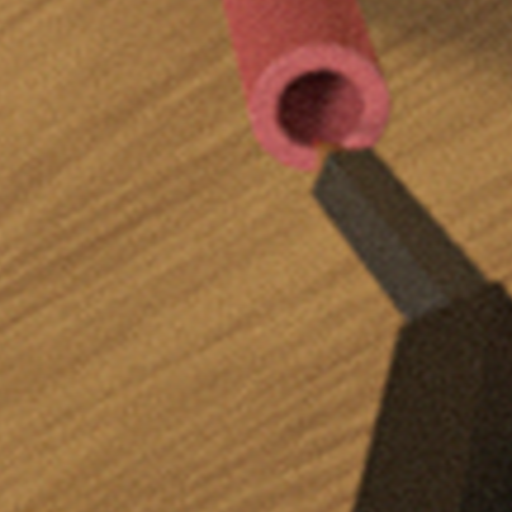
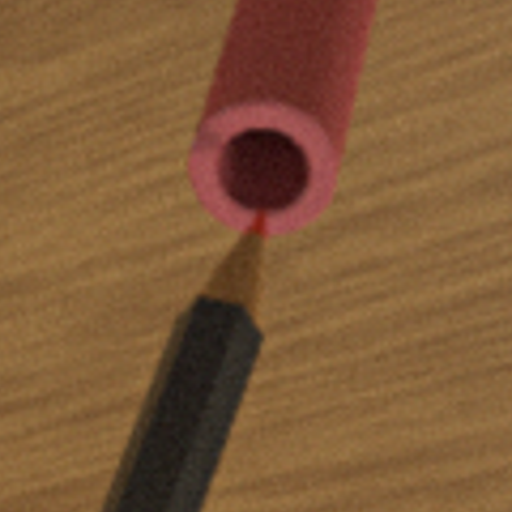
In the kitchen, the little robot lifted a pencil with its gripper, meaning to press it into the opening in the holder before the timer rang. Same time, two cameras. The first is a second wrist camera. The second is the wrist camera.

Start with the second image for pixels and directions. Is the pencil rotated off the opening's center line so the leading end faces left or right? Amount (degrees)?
Right, 5°
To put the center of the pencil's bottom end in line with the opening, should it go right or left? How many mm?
Left, 1 mm
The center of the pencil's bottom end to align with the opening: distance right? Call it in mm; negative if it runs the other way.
-1
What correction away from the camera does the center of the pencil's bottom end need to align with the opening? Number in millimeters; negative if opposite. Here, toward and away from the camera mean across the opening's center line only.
0
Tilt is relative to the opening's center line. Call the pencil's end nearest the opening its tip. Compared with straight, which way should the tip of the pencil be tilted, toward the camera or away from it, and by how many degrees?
Away from the camera, 12°
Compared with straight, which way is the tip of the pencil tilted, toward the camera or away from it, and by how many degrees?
Toward the camera, 12°
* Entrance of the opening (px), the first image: (321, 111)
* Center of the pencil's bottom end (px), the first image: (318, 143)
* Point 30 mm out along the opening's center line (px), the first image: (368, 274)
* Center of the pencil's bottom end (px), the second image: (263, 213)
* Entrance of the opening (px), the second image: (261, 172)
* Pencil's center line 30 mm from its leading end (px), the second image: (164, 476)
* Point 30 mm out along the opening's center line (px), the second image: (205, 380)
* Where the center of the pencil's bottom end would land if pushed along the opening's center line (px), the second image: (273, 173)
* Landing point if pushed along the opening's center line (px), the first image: (309, 112)
